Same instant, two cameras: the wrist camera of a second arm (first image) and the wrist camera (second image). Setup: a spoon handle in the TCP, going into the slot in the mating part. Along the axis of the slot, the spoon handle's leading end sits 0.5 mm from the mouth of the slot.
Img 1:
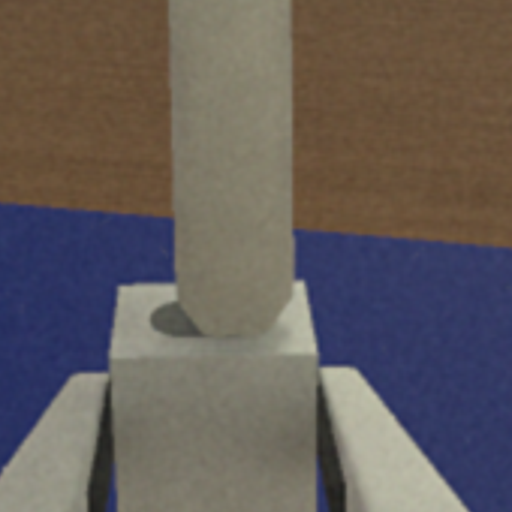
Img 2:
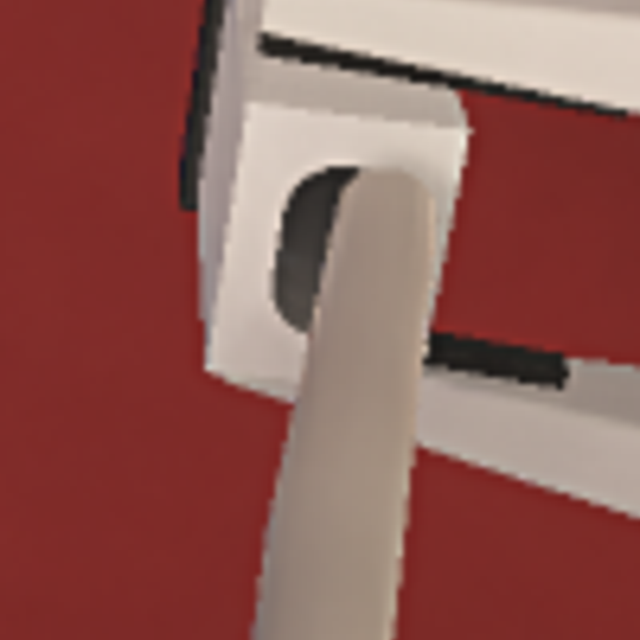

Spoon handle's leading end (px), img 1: [235, 328]
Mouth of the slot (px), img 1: [212, 317]
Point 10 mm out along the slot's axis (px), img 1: [210, 241]
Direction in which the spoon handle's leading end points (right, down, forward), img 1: [0.02, 0.99, 0.16]
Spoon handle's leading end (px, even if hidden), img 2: [386, 231]
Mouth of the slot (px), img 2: [334, 253]
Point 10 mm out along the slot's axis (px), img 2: [344, 306]
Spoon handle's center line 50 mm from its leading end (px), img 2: [336, 543]
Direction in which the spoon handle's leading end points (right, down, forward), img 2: [0.11, -0.41, 0.91]
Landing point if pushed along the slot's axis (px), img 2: [386, 228]
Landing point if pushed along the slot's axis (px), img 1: [235, 332]

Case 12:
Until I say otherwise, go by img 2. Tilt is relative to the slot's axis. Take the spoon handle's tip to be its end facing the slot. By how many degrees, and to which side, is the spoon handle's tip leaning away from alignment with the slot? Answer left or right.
8 degrees, right

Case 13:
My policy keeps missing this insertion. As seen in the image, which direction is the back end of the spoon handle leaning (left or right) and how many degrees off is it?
Left, 8 degrees

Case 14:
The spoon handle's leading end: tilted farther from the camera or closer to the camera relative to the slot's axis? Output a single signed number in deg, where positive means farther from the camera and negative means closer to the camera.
3

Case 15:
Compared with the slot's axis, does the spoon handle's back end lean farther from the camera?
No

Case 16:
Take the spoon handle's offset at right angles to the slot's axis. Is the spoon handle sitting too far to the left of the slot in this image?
No

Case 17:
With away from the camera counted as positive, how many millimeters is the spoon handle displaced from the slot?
-1.2 mm

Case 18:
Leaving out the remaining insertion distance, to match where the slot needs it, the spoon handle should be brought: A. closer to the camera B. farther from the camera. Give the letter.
B

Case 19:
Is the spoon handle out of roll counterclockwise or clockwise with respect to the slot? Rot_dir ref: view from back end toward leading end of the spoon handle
Counterclockwise

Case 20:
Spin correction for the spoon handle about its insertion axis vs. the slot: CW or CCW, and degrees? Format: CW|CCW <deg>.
CW 5
